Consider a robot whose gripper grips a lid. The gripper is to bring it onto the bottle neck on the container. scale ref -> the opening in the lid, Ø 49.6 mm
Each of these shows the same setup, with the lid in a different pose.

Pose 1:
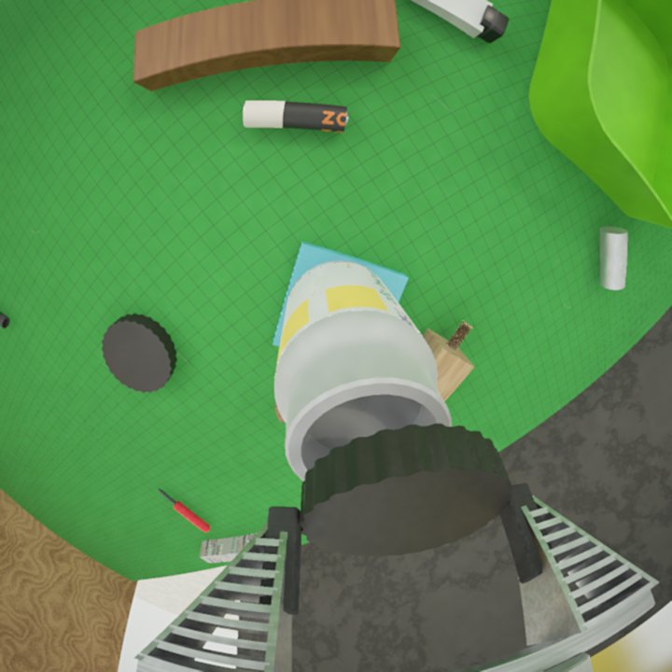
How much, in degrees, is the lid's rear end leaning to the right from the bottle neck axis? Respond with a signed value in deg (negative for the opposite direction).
-5
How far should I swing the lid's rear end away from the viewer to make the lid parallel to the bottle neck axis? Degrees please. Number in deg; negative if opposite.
-6

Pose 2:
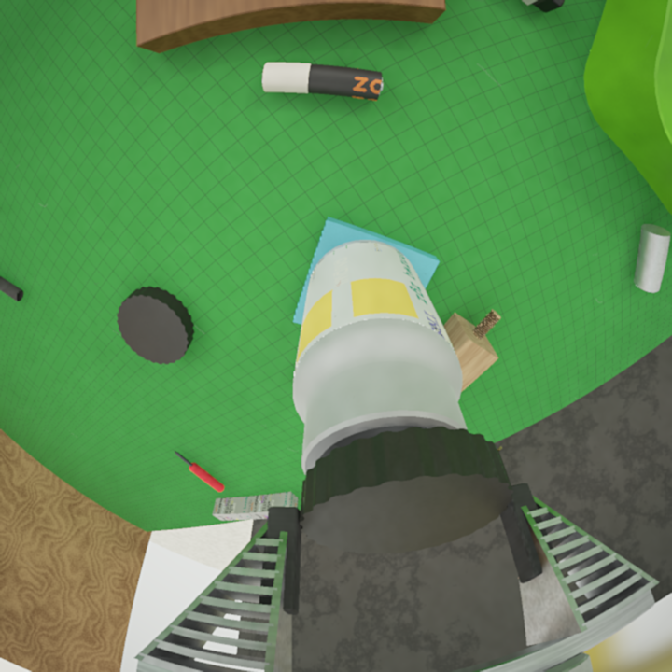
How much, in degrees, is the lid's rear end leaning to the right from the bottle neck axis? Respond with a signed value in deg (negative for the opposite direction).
0
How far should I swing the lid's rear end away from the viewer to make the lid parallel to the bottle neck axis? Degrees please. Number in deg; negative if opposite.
0

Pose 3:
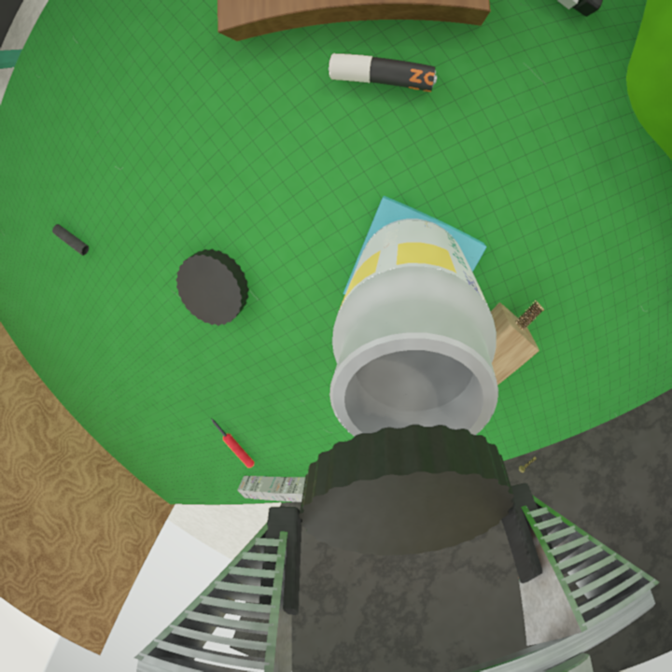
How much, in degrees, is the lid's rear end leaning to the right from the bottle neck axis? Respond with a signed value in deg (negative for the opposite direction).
7
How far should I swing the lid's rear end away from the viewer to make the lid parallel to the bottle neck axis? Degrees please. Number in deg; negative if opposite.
-1

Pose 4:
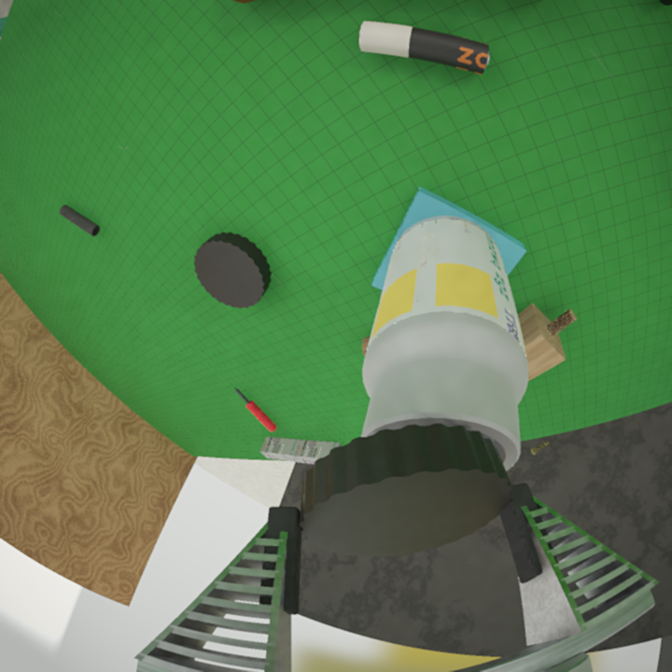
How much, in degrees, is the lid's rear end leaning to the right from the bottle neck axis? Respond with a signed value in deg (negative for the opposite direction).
18
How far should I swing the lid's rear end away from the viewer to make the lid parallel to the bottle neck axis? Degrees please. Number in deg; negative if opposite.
9

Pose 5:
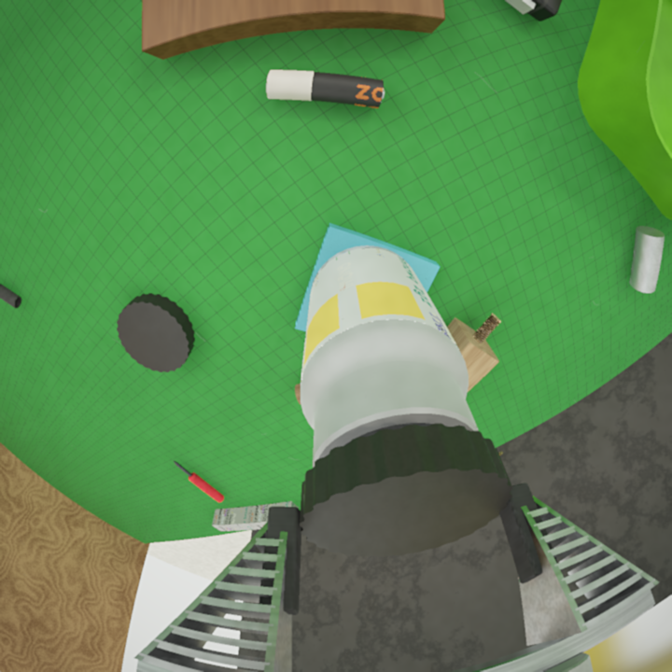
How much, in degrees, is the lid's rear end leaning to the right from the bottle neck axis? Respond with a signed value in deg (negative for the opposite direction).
0
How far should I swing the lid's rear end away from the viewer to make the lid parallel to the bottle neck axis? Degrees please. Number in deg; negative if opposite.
0

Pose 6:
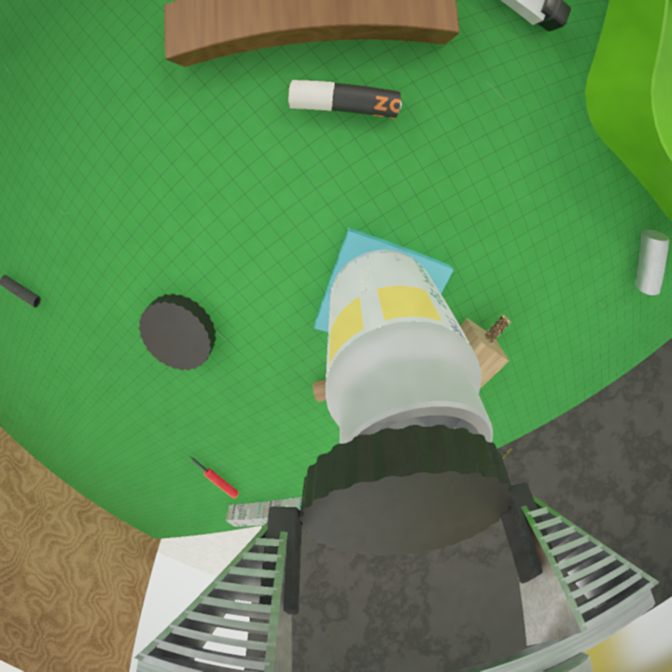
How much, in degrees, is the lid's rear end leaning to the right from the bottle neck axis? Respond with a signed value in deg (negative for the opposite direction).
-2

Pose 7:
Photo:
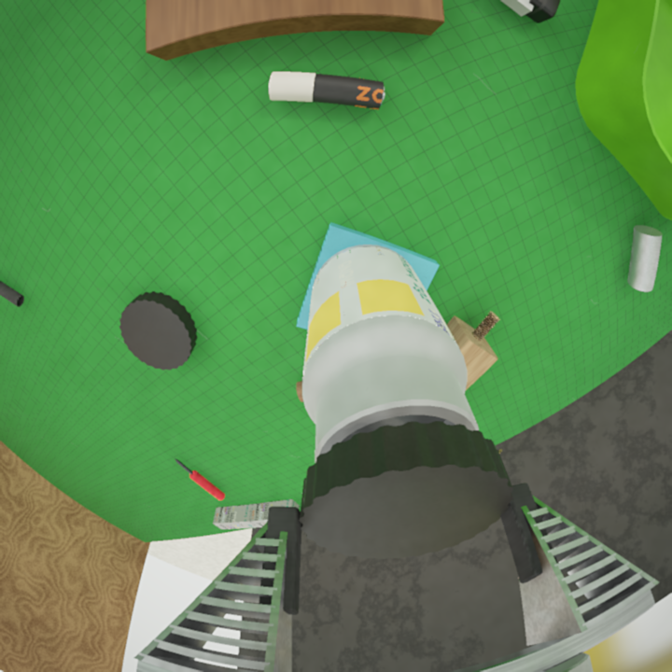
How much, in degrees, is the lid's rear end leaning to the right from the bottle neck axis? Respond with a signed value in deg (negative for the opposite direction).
-2
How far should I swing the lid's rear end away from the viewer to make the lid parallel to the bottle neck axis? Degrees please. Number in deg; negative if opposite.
3

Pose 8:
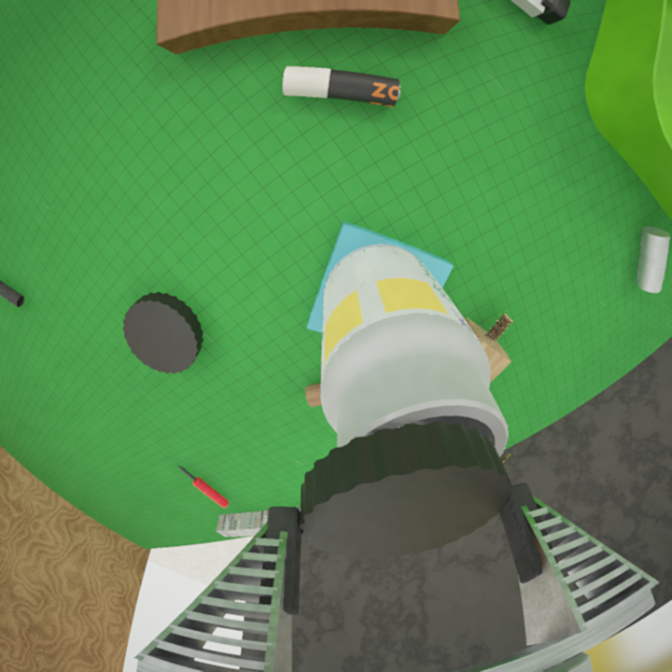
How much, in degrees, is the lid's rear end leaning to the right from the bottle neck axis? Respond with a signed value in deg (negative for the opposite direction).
1
